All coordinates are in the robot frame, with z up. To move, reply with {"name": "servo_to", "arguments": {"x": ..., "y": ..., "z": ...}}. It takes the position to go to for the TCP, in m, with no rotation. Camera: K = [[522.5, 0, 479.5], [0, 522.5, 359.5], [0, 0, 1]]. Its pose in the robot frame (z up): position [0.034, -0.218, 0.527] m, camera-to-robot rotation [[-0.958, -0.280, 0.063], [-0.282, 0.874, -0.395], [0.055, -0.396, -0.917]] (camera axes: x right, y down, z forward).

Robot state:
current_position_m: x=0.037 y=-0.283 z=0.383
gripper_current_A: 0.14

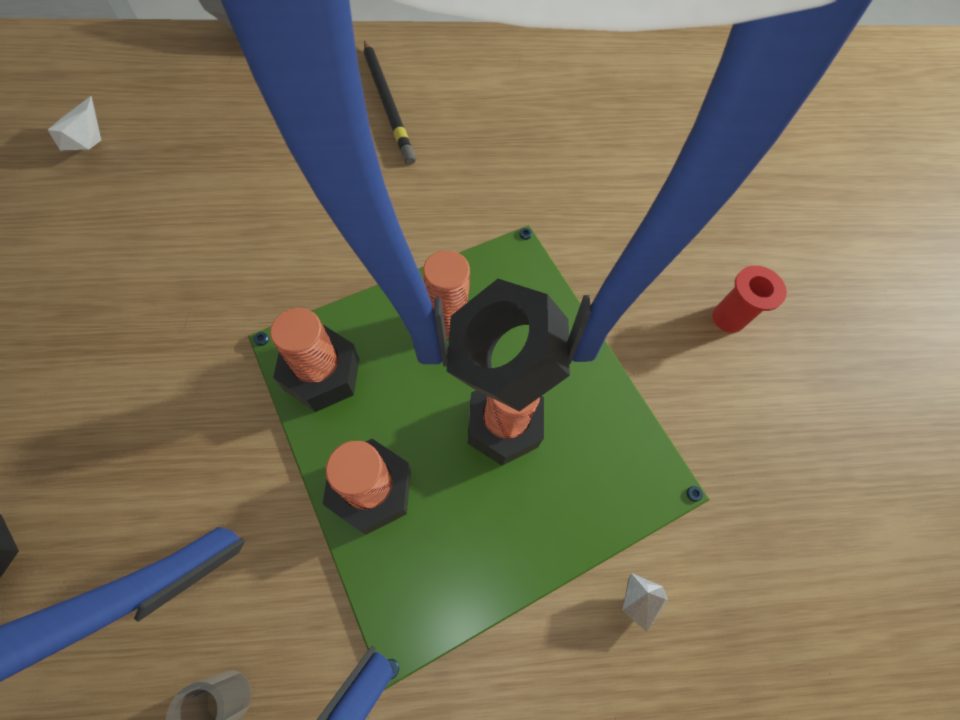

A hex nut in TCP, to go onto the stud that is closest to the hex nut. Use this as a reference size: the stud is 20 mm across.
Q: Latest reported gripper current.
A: 0.14 A

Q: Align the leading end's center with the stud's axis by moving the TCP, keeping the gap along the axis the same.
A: {"name": "servo_to", "arguments": {"x": 0.035, "y": -0.285, "z": 0.383}}

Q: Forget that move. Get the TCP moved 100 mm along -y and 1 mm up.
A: {"name": "servo_to", "arguments": {"x": 0.037, "y": -0.383, "z": 0.384}}
